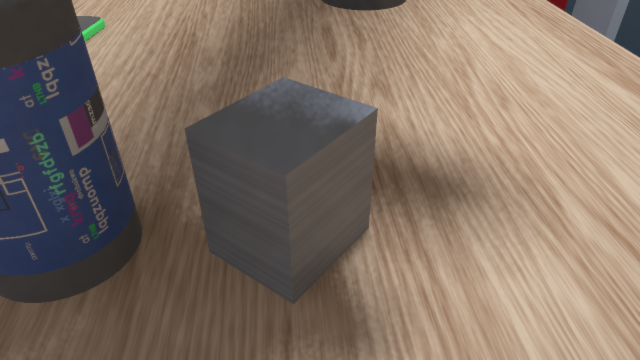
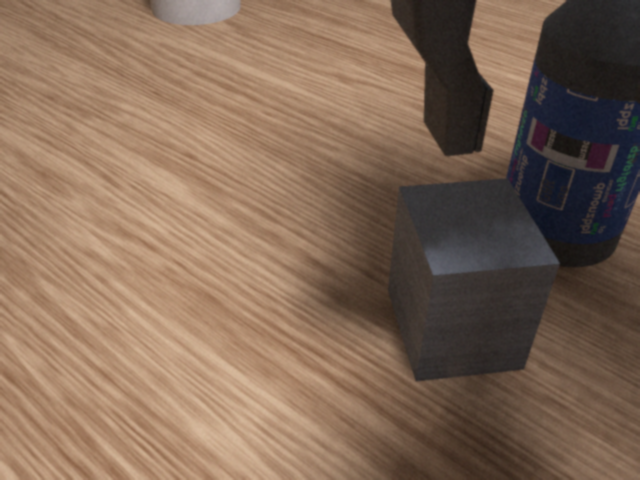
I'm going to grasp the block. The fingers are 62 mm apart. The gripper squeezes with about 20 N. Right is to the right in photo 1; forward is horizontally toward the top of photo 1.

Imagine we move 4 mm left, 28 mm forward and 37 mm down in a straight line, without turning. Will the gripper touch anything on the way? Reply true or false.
false
